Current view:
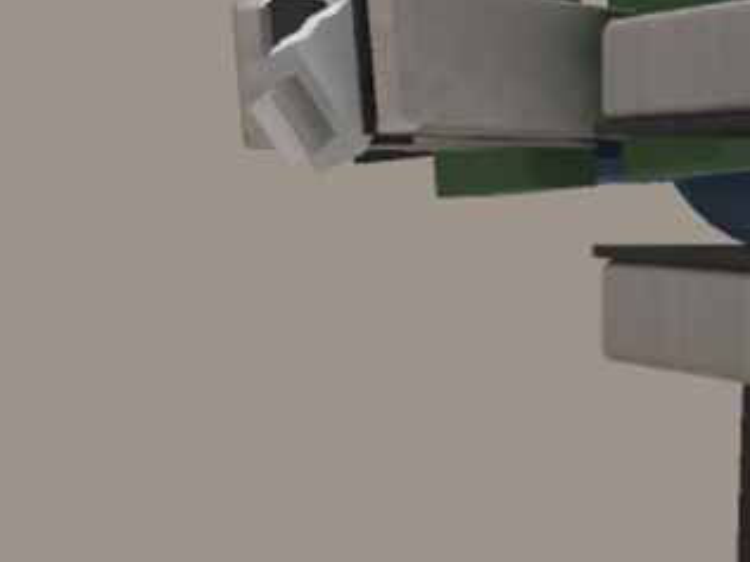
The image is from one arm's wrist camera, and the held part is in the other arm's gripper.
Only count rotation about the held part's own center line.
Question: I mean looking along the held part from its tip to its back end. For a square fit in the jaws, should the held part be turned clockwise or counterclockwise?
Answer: clockwise
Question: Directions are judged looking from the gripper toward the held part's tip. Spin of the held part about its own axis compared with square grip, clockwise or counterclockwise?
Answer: clockwise
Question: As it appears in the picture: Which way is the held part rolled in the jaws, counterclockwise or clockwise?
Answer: counterclockwise
